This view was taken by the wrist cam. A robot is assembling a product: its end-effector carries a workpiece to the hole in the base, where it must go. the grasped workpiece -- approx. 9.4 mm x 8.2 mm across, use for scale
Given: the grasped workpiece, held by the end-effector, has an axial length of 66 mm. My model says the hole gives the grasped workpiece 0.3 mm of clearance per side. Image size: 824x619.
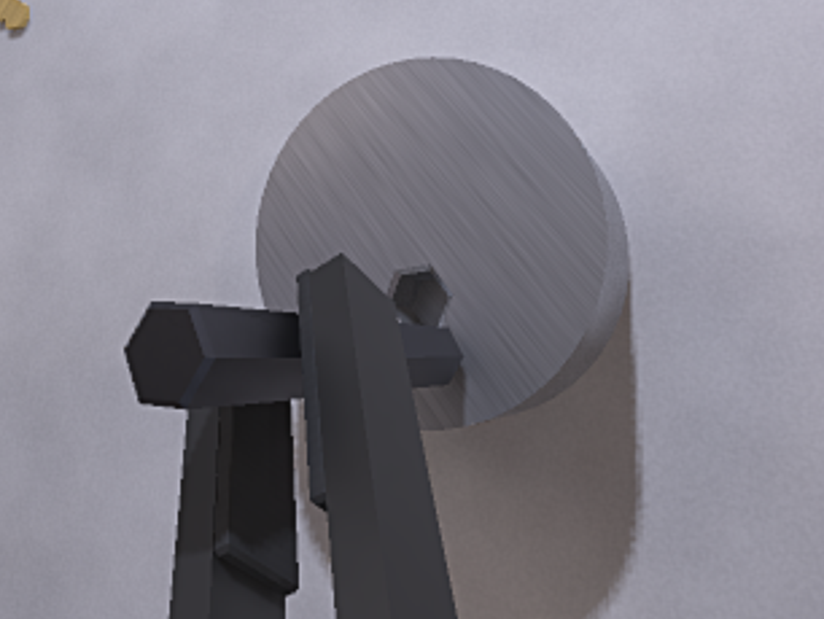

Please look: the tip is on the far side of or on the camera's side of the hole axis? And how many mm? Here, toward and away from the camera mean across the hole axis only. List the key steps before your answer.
Tip at (434, 354), hole at (416, 300)
Gap along the axis ≈ 1.3 mm
Pushed straight in, it lands at (437, 355)
Its miss has a component of 23.6 px towards the camera
Scale that way ≈ 6.16 px/mm
Offset = 23.6 / 6.16 = 3.8 mm
Answer: Camera's side, 3.8 mm

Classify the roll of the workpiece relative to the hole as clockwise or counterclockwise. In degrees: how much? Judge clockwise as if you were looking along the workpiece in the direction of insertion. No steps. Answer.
Clockwise, 10°

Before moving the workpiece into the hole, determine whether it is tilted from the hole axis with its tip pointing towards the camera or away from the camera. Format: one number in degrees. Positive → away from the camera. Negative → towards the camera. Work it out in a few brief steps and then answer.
If it were straight, the workpiece would be seen about 18° from end-on
It's seen about 19° from end-on
Its back end leans 19 - 18 = 1° away from the camera, so its tip points towards the camera
Answer: -1
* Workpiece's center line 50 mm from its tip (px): (266, 354)
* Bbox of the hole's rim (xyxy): [388, 270, 445, 330]
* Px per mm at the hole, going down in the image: 6.5
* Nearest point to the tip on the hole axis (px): (414, 299)
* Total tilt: 1°
